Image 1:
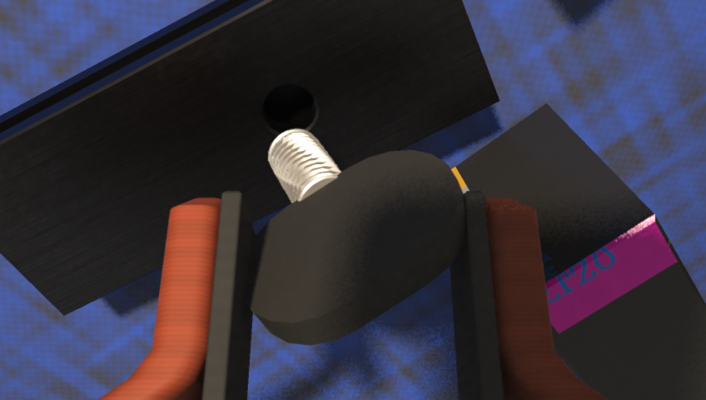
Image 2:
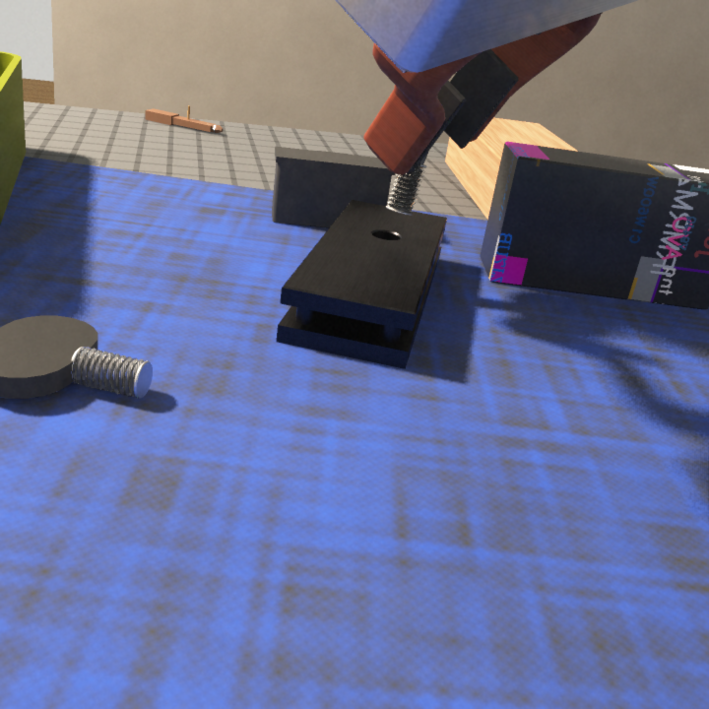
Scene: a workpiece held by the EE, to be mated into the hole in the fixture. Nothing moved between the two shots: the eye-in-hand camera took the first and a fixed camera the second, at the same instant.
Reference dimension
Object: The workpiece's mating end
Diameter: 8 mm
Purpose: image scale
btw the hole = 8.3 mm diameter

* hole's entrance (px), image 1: [289, 111]
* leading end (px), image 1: [293, 151]
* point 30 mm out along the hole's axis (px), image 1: [309, 217]
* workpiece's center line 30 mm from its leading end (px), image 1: [374, 273]
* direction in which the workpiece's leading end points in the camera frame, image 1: [-0.37, -0.51, 0.78]
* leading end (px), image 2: [398, 211]
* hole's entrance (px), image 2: [386, 235]
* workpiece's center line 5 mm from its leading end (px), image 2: [403, 194]
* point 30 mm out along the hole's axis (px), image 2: [403, 130]
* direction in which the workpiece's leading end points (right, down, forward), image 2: [-0.28, 0.92, 0.27]
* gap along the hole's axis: 8 mm
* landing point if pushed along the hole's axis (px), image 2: [394, 238]
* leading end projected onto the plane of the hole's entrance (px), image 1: [289, 128]
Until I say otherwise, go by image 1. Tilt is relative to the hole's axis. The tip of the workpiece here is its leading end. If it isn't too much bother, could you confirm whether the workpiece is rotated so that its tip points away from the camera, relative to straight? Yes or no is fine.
No
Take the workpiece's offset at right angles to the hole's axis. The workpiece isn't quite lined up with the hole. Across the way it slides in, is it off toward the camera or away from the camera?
away
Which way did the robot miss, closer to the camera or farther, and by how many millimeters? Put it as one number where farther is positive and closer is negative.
+3 mm
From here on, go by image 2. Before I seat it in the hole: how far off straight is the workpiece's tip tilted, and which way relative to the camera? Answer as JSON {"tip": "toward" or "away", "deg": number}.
{"tip": "toward", "deg": 11}
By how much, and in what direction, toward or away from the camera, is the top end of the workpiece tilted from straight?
11° away from the camera
